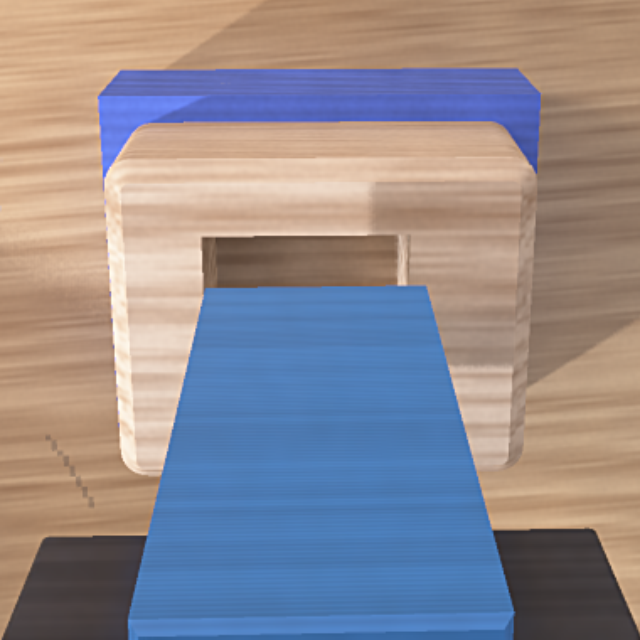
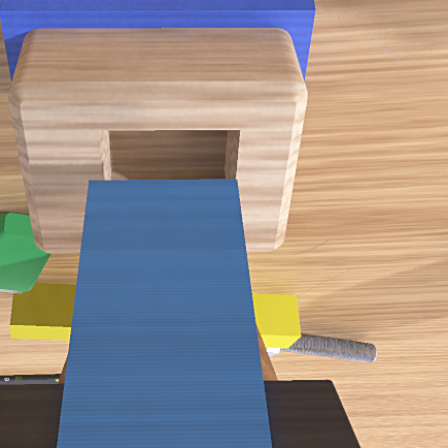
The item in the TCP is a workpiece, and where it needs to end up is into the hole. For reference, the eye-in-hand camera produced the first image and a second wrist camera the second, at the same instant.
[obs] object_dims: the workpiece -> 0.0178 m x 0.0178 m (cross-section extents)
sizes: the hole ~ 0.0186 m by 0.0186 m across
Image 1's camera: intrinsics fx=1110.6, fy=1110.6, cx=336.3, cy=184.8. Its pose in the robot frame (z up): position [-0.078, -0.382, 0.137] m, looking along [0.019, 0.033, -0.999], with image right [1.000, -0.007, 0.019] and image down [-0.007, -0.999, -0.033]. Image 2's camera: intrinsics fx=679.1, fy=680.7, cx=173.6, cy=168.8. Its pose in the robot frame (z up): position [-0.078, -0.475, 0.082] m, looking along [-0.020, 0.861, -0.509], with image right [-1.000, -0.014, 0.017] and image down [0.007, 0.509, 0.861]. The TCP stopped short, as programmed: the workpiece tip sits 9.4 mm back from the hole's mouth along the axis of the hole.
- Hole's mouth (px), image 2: [169, 183]
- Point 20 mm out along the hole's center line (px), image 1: [305, 444]
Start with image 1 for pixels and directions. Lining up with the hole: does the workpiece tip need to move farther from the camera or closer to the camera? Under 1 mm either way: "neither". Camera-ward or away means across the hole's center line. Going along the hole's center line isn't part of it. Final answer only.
neither
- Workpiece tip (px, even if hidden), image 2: [163, 228]
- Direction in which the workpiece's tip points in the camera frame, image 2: [-0.02, -0.65, 0.76]
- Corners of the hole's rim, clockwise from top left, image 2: [98, 130], [240, 129], [231, 229], [106, 230]
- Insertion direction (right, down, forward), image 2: [-0.02, -0.65, 0.76]
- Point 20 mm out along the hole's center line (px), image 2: [172, 296]
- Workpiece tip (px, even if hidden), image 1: [316, 383]
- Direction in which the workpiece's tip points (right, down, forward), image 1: [-0.02, -0.29, 0.96]
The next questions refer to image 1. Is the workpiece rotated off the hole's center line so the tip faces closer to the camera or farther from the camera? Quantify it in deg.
0°
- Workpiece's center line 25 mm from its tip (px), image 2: [164, 406]
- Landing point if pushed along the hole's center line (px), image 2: [163, 180]
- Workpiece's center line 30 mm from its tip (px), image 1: [320, 625]
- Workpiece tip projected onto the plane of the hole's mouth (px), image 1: [316, 336]
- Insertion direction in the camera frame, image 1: [-0.02, -0.29, 0.96]
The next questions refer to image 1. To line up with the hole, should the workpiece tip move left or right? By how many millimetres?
Left, 1 mm
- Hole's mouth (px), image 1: [306, 331]
